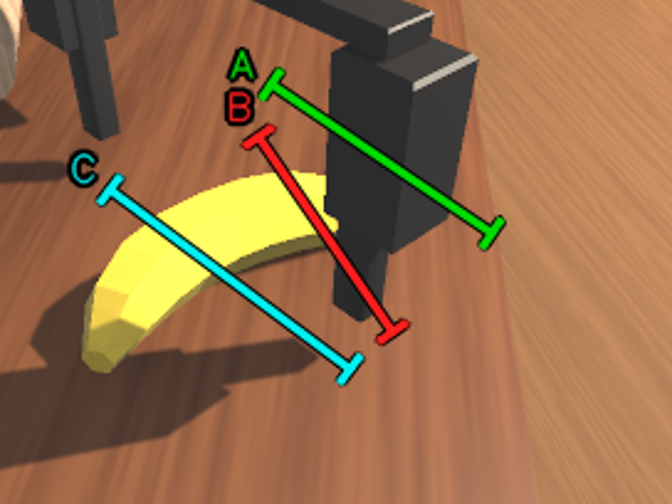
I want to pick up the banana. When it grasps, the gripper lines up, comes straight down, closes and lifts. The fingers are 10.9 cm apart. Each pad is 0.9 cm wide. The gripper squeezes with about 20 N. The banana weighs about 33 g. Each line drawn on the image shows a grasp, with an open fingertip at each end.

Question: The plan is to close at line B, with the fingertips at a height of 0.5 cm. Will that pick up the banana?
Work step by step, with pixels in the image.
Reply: Open fingertips: [258, 136] and [392, 332]
Way in: clear.
The fingers overlap it by 1.6 cm from their tips.
Width at the pads: 2.2 cm
Once gripped, the pads press on it about 10° from head-on.
Weight: about 33 g
Center of mass: [221, 244], 3.5 cm horizontally from the middle of where it's gripped
The pads can hold that.
Answer: Yes.
